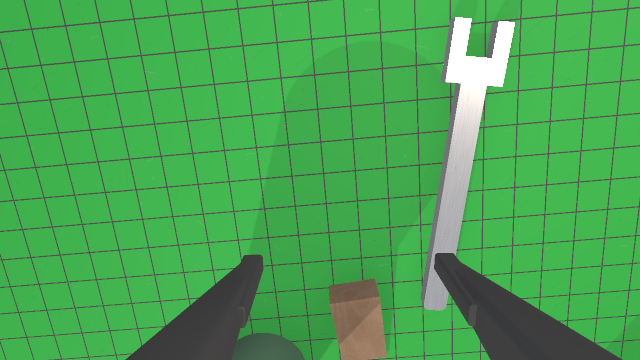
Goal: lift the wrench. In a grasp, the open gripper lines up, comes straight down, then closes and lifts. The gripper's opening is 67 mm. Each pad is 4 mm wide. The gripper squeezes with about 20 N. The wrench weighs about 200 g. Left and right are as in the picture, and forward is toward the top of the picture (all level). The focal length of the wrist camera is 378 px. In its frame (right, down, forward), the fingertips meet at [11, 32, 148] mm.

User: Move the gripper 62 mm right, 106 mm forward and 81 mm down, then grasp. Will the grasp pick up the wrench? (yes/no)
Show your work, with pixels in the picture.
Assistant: Open fingertips: [396, 10] and [522, 9]
Their height above the table: 8 mm
Way in: clear.
Between the pads: nothing. They close 1 mm to the side of it.
Answer: no

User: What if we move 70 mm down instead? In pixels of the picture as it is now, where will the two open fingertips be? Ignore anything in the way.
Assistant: [281, 206] and [398, 205]

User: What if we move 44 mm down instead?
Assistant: [276, 222] and [408, 221]

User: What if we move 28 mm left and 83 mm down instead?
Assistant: [237, 200] and [348, 199]

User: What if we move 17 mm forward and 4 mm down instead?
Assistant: [263, 218] and [434, 216]
